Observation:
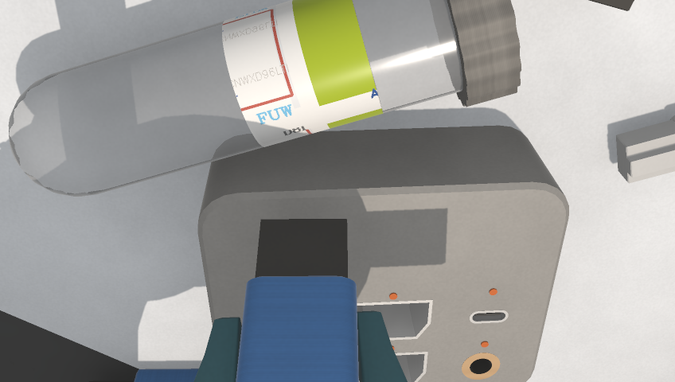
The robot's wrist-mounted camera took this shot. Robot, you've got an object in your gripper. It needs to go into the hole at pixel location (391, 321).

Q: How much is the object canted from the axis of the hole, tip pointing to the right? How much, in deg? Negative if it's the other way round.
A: 5

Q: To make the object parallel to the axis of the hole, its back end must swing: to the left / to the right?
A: right

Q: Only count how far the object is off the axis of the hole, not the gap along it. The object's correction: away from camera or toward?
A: Away from the camera.

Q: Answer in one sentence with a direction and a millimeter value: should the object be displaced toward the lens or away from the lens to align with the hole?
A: It should be displaced 37 mm away from the lens.

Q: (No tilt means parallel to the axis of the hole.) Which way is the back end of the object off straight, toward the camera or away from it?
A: Away from the camera, by 16°.

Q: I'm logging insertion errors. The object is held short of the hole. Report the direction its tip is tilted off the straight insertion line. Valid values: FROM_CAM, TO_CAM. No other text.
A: TO_CAM

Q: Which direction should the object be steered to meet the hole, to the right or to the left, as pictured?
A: It should be steered to the right.

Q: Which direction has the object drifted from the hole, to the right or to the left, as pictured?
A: It has drifted to the left.

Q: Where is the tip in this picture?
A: [305, 234]

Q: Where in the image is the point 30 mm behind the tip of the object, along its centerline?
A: [299, 365]

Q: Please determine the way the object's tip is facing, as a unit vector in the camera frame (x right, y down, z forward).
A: [0.00, -0.76, 0.65]

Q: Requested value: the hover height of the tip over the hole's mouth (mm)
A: 9 mm

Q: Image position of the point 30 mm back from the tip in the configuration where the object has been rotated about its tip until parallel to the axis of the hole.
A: [307, 336]

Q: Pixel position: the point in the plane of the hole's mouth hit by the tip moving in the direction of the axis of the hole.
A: [304, 211]
